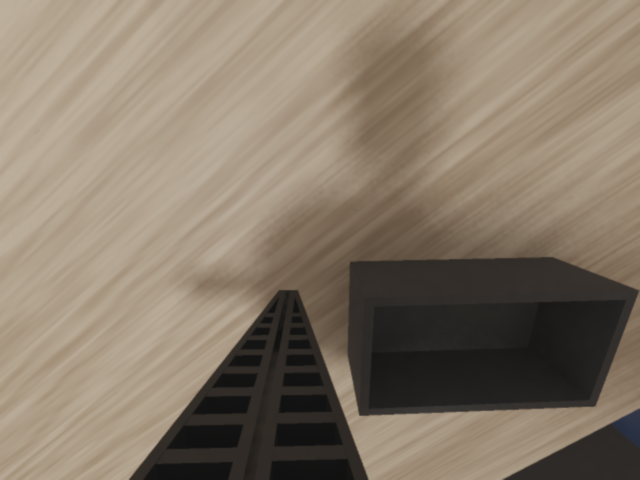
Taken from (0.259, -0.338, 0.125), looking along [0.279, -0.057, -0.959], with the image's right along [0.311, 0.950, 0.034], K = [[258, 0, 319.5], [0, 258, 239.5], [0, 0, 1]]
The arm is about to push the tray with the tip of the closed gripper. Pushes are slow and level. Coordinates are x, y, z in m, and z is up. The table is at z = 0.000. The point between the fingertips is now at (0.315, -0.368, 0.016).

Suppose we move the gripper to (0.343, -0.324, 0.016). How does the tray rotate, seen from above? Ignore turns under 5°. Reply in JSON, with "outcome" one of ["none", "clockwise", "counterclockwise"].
{"outcome": "none"}

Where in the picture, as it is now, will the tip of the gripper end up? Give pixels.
(390, 323)
